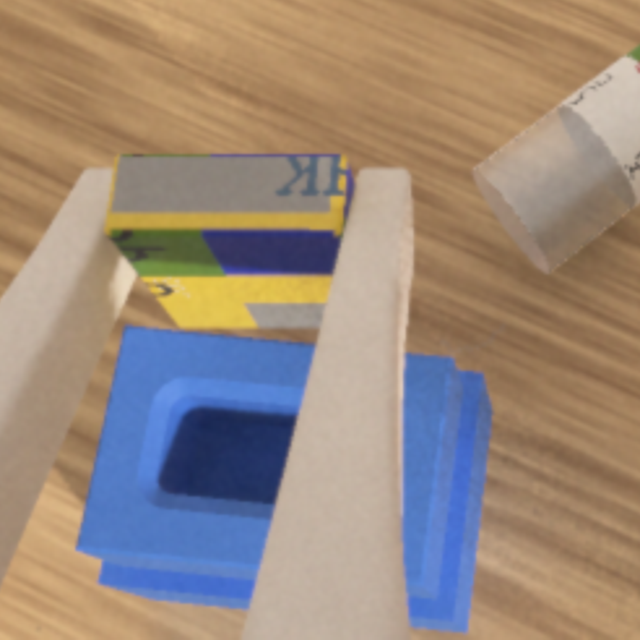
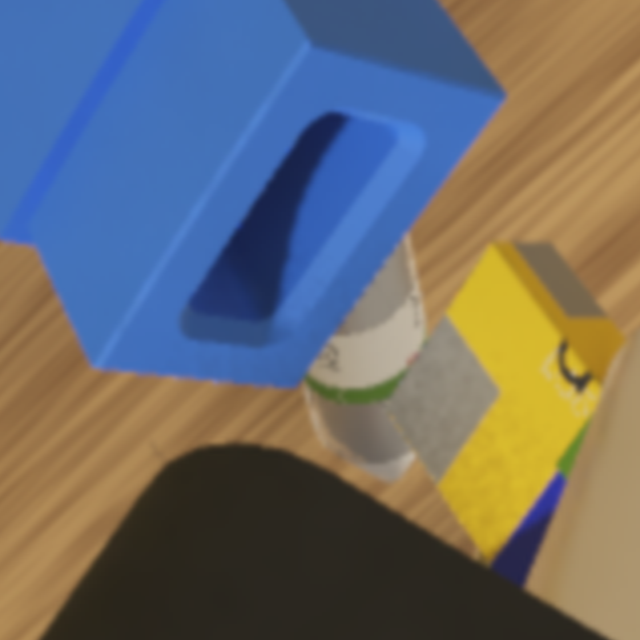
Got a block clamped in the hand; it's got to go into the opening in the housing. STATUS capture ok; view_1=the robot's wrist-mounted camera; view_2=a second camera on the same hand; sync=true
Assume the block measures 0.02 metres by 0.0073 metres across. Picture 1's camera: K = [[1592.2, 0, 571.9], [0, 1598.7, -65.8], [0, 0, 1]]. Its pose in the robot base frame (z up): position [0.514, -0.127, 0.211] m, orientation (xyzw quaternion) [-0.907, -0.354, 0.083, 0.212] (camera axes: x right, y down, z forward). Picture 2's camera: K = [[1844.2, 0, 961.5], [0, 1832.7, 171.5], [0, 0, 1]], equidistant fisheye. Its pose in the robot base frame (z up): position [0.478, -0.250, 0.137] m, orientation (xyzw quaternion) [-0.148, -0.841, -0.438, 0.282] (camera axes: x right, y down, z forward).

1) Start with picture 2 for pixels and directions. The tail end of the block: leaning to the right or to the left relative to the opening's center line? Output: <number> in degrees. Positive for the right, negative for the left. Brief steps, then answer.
Leading end at (464,324)
10 mm back along its center line: (525,409)
If it were straight, that would be at (522,408)
The difference has a component of 2.9 px to the right
At about 12.04 px/mm, that's 2.9 / 12.04 = 0.2 mm
Its tail end leans asin(0.2 / 10) = 1° that way, so its leading end points to the left
So: 1
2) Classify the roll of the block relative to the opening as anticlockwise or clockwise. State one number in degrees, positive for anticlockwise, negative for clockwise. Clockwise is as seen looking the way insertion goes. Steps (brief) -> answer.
Across its leading end, its midline runs from (413,401) to (519,242)
Matched to the opening, that would run from (405,402) to (527,242)
So it's rolled about 6° anticlockwise
So: 6
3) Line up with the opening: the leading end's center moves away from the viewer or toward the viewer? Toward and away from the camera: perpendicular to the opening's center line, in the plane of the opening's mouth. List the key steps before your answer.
Picture 2: leading end at (464,324), opening at (300,233)
Picture 1: leading end at (280,293), opening at (268,450)
Let g be the gap along the axis, d the offset away from picture 2's camera, and s the offset to the right in picture 2
s ≈ 7.6 mm
In picture 2 it looks 13.8 mm out along the axis: 0.79 g + 0.62 d - 0.02 s = 13.8
In picture 1 it looks -11.9 mm across the axis (down is positive): -1.0 d - 0.01 s = -11.9
Solving: g = 8.4 mm, d = 11.8 mm
So: toward
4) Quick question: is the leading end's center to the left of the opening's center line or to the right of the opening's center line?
right
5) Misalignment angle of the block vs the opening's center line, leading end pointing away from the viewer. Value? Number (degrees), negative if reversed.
-2
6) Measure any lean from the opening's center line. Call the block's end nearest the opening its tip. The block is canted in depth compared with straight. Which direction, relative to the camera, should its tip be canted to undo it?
Away from the camera
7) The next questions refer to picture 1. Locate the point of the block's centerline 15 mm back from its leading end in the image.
(255,246)
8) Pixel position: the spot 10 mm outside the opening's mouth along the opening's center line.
(250,434)
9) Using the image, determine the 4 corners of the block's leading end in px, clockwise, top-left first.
(189,262), (377,262), (373,325), (182,324)
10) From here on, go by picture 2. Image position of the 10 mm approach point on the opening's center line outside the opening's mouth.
(352,319)
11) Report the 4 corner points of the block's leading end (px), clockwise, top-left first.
(492,241), (546,243), (439,400), (386,403)
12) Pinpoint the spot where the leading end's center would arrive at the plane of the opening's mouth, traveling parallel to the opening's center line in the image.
(419,257)
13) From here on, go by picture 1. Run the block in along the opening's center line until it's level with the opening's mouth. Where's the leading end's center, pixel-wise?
(293,312)
